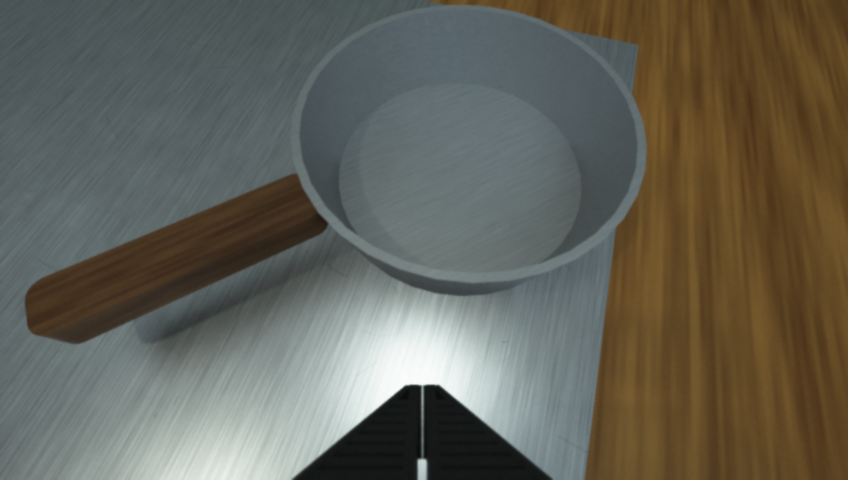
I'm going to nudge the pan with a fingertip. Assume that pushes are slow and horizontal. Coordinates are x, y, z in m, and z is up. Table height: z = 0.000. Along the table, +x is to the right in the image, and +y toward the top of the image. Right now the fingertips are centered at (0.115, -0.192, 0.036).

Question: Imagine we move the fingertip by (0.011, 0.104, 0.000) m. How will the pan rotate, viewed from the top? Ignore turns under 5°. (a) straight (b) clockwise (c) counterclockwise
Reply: a
